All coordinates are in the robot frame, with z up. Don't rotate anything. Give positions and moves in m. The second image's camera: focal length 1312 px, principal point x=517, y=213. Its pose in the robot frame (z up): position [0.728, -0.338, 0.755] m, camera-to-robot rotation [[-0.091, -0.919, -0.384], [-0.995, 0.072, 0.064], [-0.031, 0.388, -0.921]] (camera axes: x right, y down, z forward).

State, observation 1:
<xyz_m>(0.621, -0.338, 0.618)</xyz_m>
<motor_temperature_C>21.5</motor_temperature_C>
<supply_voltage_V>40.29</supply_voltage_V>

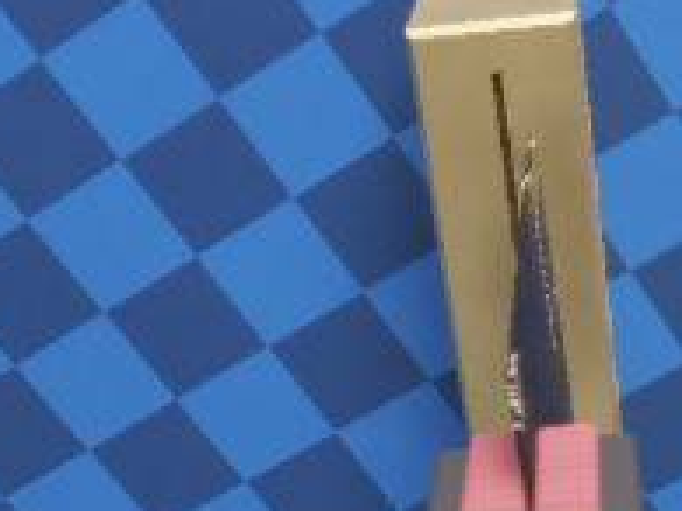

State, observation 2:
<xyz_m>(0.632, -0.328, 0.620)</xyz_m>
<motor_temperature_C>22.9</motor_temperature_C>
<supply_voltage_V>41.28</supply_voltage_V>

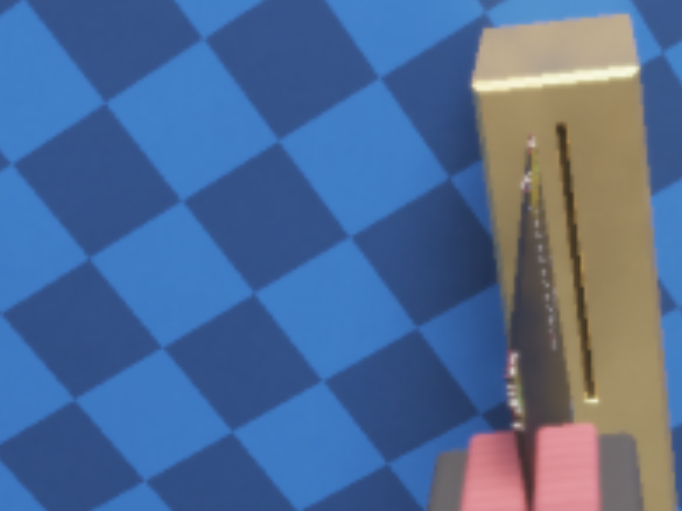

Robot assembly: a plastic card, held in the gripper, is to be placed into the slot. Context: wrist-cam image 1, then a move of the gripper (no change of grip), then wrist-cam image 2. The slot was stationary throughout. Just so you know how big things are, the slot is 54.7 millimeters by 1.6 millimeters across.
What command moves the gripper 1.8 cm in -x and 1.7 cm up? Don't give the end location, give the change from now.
(-0.018, 0.000, 0.017)
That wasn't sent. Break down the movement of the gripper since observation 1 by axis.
(0.011, 0.010, 0.002)
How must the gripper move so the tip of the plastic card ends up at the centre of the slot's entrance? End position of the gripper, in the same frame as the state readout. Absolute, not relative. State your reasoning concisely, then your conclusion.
Now at (0.632, -0.328, 0.620)
Move by (-0.001, -0.004, -0.007)
x: 0.632 - 0.001 = 0.631
y: -0.328 - 0.004 = -0.332
z: 0.620 - 0.007 = 0.613
Answer: (0.631, -0.332, 0.613)
